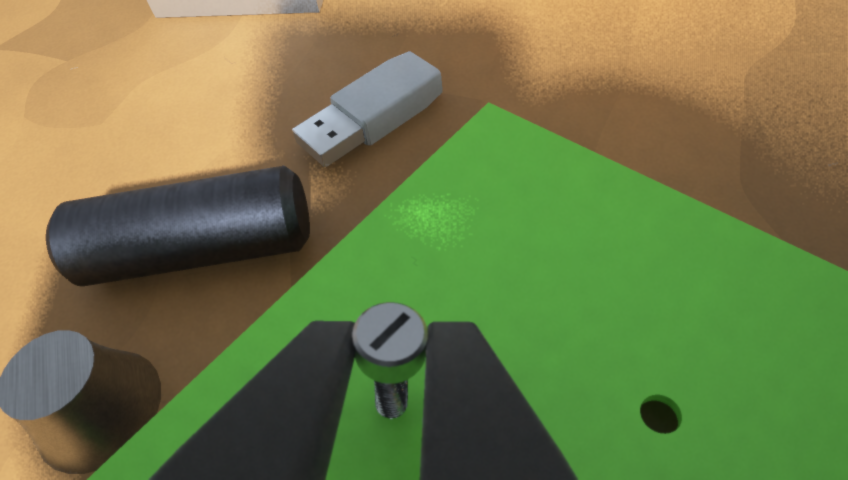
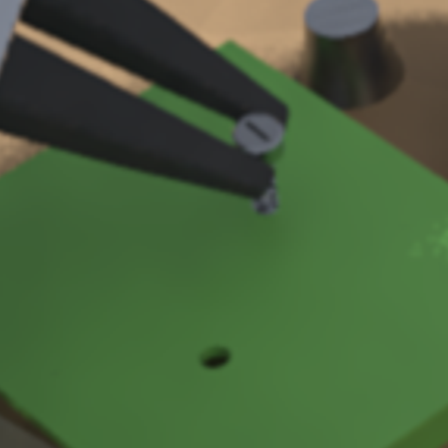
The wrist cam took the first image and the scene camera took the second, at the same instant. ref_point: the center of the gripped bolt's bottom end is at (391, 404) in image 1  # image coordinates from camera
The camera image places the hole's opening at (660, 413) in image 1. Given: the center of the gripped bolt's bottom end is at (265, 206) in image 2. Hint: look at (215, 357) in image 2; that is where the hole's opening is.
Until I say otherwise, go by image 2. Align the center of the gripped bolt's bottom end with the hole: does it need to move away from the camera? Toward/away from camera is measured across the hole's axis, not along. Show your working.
Image 2: lower end at (265, 206), hole at (215, 357)
Image 1: lower end at (391, 404), hole at (660, 413)
Let g be the gap along the axis, d the offset away from image 2's camera, and s the offset to the right in image 2
s ≈ 14.1 mm
In image 2 it looks 26.4 mm out along the axis: 0.73 g + 0.68 d - 0.01 s = 26.4
In image 1 it looks -20.9 mm out along the axis: 0.41 g - 0.76 d + 0.5 s = -20.9
Solving: g = 1.4 mm, d = 37.5 mm
Answer: no

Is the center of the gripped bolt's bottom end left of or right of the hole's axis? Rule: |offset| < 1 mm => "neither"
right

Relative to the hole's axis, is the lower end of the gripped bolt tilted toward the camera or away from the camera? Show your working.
Lower end at (265, 206)
20 mm back along its center line: (257, 135)
If it were straight, that would be at (252, 125)
The difference has a component of 10.0 px toward the camera
At about 3.4 px/mm, that's 10.0 / 3.4 = 2.9 mm
Its top leans asin(2.9 / 20) = 8° that way, so its lower end points away from the camera
Answer: away

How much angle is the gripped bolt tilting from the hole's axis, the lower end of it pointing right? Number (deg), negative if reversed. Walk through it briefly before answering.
Lower end at (265, 206)
20 mm back along its center line: (257, 135)
If it were straight, that would be at (252, 125)
The difference has a component of 3.4 px right
At about 5.39 px/mm, that's 3.4 / 5.39 = 0.6 mm
Its top leans asin(0.6 / 20) = 2° that way, so its lower end points left
Answer: -2
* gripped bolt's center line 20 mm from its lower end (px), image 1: (390, 335)
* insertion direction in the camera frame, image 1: [0.10, 0.58, 0.81]
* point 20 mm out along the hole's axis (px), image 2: (199, 275)
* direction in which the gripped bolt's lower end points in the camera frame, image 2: [0.00, 0.64, 0.77]
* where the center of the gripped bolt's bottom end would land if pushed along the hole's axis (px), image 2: (266, 212)
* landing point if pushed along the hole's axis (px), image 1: (392, 407)

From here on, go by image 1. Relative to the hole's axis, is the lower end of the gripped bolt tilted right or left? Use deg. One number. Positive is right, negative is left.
-7

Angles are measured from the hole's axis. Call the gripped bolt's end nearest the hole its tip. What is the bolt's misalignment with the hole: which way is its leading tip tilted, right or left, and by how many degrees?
Left, 7 degrees

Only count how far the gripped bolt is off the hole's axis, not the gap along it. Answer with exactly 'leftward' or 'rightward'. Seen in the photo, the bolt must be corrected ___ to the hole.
rightward

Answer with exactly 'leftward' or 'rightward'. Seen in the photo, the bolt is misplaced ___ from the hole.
leftward

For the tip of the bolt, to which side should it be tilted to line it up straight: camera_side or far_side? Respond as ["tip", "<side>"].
["tip", "far_side"]

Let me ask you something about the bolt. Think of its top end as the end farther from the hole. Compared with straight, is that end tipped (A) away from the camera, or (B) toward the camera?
A
